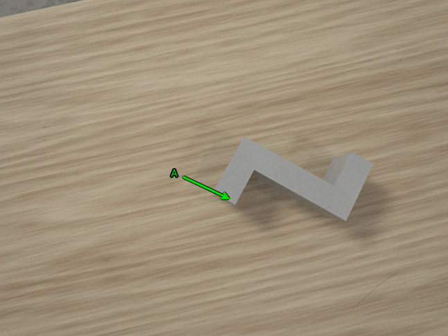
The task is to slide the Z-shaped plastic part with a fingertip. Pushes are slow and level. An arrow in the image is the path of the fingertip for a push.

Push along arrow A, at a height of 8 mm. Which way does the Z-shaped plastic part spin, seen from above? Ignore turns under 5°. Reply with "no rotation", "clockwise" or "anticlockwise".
anticlockwise
